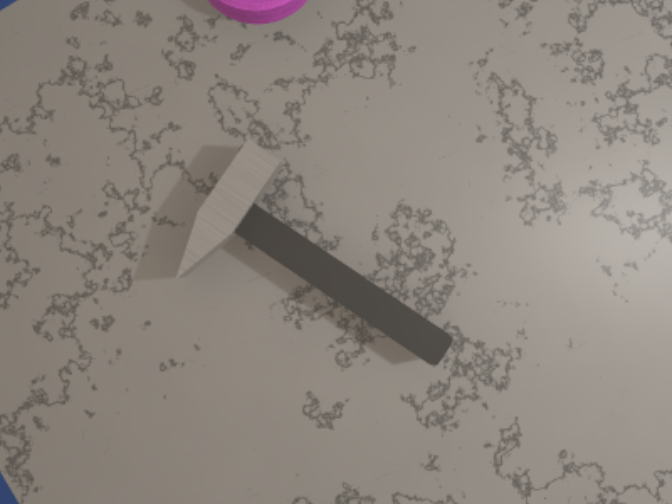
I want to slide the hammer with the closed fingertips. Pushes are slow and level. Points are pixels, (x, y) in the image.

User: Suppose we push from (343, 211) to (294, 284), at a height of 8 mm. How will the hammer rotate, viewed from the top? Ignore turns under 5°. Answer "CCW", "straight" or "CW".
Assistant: CW
